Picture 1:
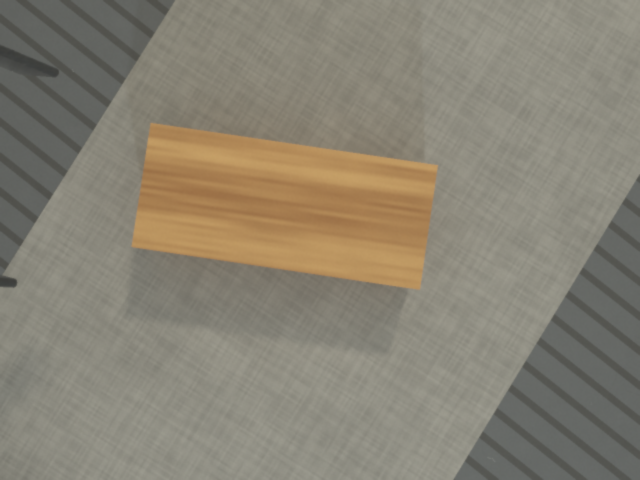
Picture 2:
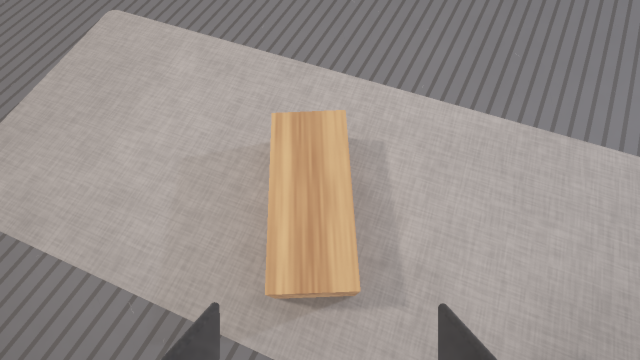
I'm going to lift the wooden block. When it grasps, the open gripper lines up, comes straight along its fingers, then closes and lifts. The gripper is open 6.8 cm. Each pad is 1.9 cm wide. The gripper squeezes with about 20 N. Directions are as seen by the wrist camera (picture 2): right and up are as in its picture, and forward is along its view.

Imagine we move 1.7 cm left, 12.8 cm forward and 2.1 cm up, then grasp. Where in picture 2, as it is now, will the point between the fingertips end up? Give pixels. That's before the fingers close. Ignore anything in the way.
(300, 217)

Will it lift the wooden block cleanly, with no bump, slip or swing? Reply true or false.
false
